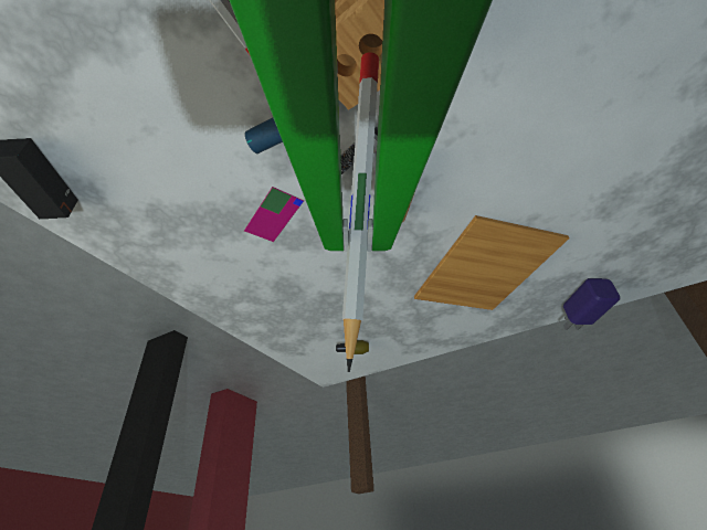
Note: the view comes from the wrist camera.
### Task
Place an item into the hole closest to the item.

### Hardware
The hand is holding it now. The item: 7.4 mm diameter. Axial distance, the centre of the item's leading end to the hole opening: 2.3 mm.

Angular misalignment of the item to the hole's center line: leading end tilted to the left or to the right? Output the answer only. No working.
left

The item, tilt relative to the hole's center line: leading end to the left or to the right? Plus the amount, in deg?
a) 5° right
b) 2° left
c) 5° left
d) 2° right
c

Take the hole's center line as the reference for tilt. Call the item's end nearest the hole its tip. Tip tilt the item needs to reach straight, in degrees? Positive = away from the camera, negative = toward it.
+16°

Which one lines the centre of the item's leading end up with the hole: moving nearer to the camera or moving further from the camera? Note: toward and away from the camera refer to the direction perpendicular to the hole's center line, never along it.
nearer
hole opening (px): [371, 46]
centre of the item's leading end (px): [370, 57]
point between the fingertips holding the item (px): [357, 247]
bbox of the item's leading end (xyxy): [363, 52, 376, 62]
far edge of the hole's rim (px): [369, 58]
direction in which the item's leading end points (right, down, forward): [0.07, -0.97, 0.23]
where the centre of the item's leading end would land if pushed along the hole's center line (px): [370, 53]
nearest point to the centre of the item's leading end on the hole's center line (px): [370, 49]
